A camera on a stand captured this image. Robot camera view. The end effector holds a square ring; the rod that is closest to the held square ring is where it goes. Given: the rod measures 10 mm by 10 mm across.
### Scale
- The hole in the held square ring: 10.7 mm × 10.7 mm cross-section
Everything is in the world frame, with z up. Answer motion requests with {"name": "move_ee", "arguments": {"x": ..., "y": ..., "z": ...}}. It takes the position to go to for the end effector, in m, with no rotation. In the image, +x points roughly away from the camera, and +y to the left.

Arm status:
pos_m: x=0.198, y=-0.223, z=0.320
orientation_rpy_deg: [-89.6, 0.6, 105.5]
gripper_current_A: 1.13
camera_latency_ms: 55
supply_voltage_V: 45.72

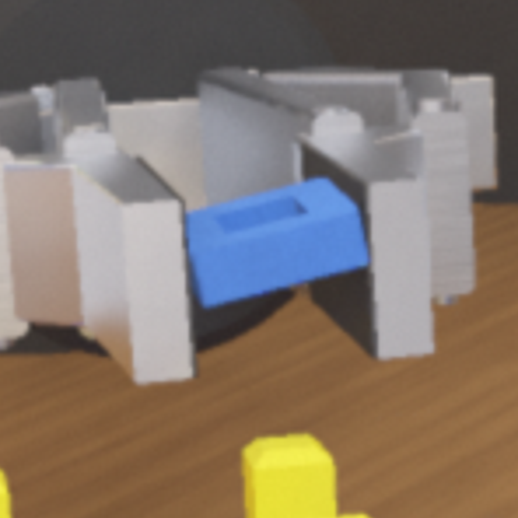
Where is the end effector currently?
x=0.198, y=-0.223, z=0.320
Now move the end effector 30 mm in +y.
{"name": "move_ee", "arguments": {"x": 0.198, "y": -0.193, "z": 0.320}}
